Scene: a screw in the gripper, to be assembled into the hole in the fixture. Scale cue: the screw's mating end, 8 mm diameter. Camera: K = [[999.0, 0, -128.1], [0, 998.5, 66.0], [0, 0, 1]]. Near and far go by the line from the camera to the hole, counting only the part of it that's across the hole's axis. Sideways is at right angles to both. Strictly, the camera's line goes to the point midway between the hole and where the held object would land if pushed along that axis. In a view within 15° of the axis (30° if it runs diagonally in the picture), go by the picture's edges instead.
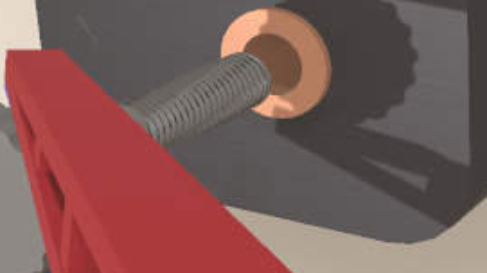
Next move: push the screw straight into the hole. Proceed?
Yes. It's lined up and straight, so slide it straight in.

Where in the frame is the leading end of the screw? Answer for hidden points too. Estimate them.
(246, 79)

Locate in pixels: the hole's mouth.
(271, 64)

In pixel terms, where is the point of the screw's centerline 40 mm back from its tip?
(54, 168)

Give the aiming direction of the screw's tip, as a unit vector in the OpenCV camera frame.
[0.77, -0.25, 0.59]

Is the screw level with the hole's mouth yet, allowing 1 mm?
No

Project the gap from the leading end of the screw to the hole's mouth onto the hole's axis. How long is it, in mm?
7 mm

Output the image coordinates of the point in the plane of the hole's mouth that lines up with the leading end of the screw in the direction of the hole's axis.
(272, 65)

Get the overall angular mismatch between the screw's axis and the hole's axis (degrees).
1.9°
